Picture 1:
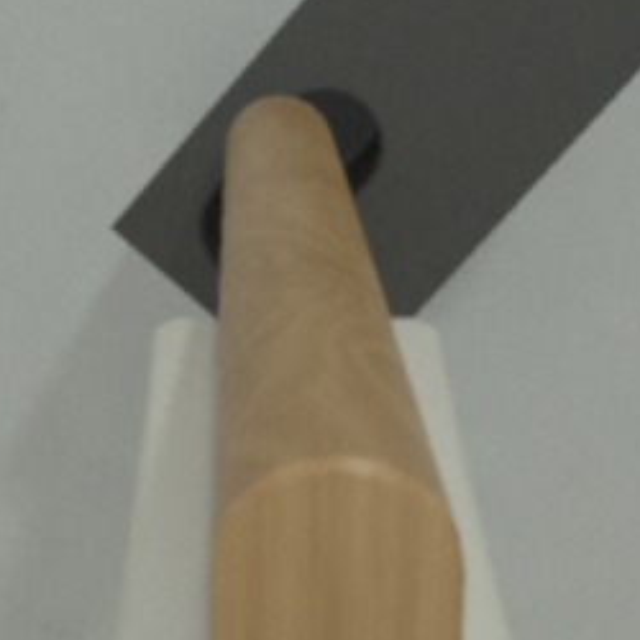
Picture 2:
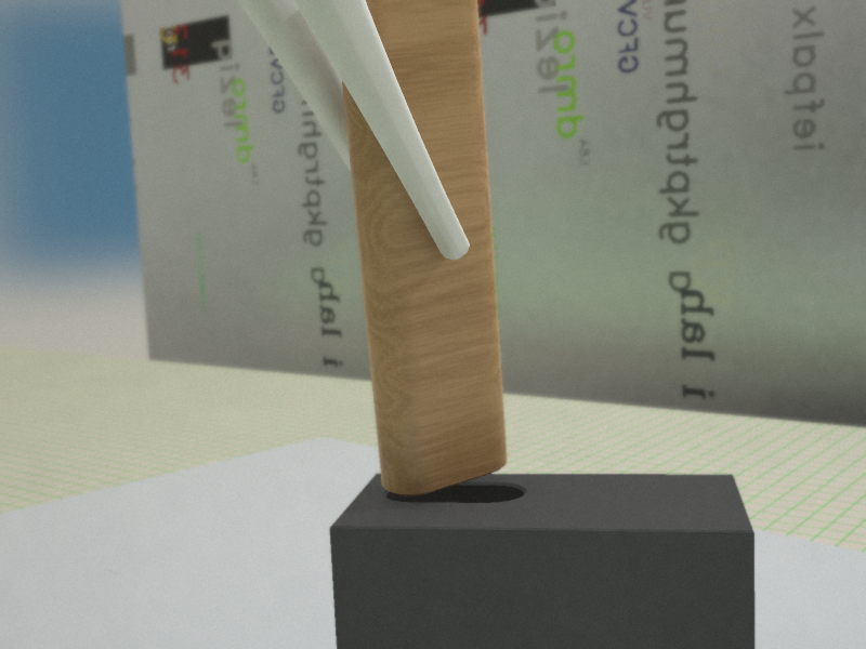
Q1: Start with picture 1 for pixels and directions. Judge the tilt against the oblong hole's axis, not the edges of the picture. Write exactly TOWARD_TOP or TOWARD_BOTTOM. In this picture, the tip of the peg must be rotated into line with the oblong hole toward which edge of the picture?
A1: TOWARD_BOTTOM
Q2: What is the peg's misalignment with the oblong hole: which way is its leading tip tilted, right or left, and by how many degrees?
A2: Left, 6 degrees
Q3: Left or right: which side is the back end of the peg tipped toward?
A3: Right
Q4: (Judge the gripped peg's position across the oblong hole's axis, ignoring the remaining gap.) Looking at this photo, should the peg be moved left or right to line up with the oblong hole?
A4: It should be moved right.
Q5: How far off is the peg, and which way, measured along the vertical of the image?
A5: 1.4 mm toward the bottom
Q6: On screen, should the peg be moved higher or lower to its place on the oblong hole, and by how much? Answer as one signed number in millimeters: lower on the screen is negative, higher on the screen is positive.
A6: +1.4 mm
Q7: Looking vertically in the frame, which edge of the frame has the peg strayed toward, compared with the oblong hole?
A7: The bottom edge
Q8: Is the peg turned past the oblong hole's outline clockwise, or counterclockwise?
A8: counterclockwise
